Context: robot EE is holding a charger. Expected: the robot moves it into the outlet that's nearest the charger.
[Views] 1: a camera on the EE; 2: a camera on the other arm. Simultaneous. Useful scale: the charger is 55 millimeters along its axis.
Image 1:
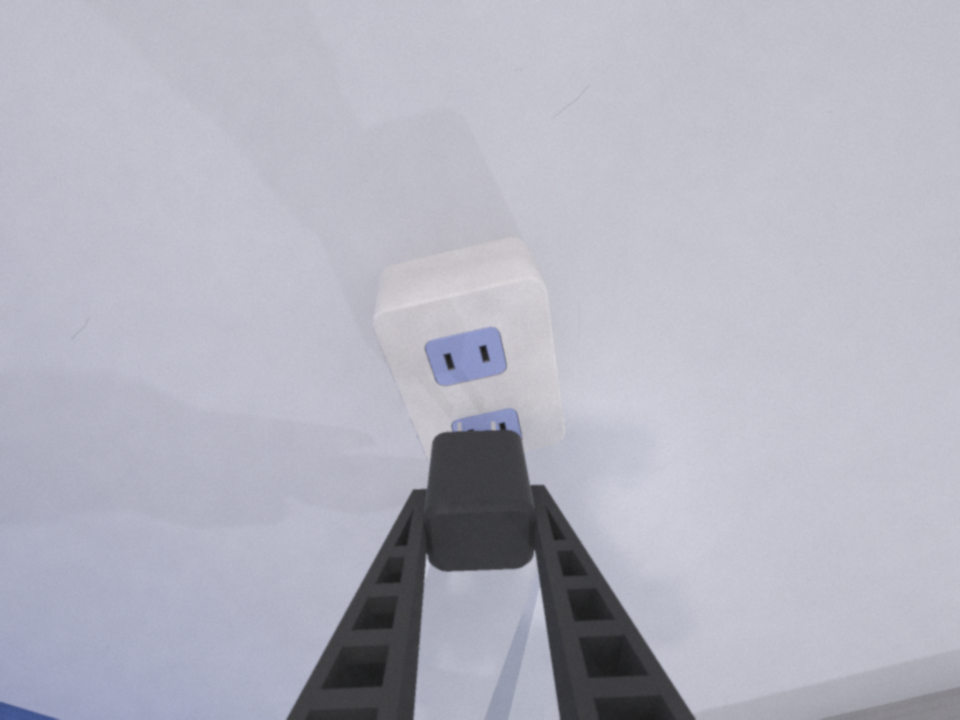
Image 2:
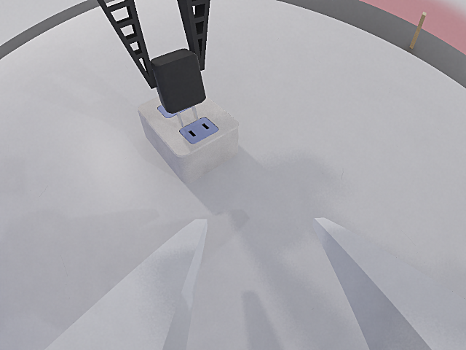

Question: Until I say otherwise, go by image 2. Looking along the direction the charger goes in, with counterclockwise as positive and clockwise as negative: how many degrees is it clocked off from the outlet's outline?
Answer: -11°
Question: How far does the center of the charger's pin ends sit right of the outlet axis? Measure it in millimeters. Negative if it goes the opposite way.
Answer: -6.8
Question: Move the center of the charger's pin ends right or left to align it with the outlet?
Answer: right
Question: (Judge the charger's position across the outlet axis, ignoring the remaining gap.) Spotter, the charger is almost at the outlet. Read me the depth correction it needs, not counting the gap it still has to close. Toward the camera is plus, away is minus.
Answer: +5.5 mm
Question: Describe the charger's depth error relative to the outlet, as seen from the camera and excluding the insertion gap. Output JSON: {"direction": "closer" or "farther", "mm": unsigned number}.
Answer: {"direction": "farther", "mm": 5.5}
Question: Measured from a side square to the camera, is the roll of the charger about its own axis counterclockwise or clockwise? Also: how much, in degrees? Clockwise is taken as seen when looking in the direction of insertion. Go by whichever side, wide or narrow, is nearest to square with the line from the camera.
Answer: counterclockwise, 12 degrees
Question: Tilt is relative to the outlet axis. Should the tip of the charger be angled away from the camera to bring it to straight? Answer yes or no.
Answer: yes
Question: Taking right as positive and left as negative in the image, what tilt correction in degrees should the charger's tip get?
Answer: -7°
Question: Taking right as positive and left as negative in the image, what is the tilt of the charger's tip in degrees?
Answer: 7°
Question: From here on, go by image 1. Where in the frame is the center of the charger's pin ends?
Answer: [476, 428]
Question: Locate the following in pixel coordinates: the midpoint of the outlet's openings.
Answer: [487, 432]
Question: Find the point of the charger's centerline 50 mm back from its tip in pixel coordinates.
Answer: [480, 528]
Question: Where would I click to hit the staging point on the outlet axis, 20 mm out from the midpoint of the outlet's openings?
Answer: [493, 471]
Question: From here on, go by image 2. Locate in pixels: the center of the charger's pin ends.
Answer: [189, 121]
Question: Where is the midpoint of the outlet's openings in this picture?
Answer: [198, 129]
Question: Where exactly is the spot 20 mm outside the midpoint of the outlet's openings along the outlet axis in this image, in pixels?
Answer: [196, 109]
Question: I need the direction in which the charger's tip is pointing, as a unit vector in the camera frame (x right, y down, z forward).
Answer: [0.12, 0.68, 0.72]
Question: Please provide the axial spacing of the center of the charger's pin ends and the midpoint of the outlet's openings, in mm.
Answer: 4.6 mm
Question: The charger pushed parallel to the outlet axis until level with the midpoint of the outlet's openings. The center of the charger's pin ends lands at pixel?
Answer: [189, 126]
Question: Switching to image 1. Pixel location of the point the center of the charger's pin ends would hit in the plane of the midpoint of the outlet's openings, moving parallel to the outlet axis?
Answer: [475, 420]
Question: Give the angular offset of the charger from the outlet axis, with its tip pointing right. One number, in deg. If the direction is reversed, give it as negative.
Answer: +3
